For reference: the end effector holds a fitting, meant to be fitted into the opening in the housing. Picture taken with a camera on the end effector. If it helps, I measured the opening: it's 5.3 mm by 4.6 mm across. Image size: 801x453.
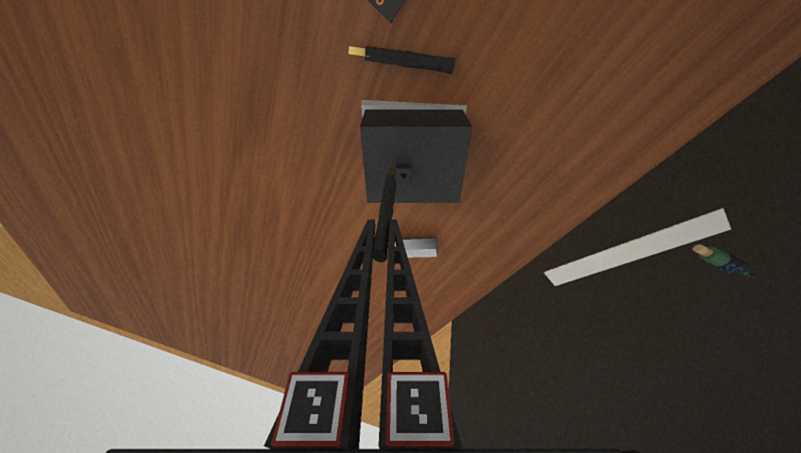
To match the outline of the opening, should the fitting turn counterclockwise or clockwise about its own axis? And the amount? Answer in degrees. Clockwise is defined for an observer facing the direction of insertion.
Can't tell exactly from this view: somewhere between 41° clockwise and 2° clockwise. A closer look or another angle would help.

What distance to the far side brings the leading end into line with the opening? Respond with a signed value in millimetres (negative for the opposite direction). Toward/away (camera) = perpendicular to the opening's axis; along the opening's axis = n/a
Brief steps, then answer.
Leading end at [393, 169], opening at [403, 175]
Gap along the axis ≈ 4.9 mm
Pushed straight in, it lands at [393, 165]
Its miss has a component of 10.1 px to the near side
Scale that way ≈ 1.33 px/mm
Offset = 10.1 / 1.33 = 7.6 mm
=> +7.6

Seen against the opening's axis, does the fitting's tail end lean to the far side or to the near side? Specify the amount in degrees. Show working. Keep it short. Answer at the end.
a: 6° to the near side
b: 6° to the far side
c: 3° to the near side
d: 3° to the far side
Leading end at [393, 169]
50 mm back along its center line: [384, 223]
If it were straight, that would be at [391, 216]
The difference has a component of 7.6 px to the far side
At about 1.51 px/mm, that's 7.6 / 1.51 = 5.0 mm
Its tail end leans asin(5.0 / 50) = 6° that way, so its leading end points to the near side
=> b

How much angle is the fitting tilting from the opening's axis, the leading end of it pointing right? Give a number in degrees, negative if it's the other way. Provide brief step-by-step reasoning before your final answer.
Leading end at [393, 169]
50 mm back along its center line: [384, 223]
If it were straight, that would be at [391, 216]
The difference has a component of 7.2 px left
At about 1.94 px/mm, that's 7.2 / 1.94 = 3.7 mm
Its tail end leans asin(3.7 / 50) = 4° that way, so its leading end points right
=> +4
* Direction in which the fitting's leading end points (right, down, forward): [0.08, -0.72, 0.69]
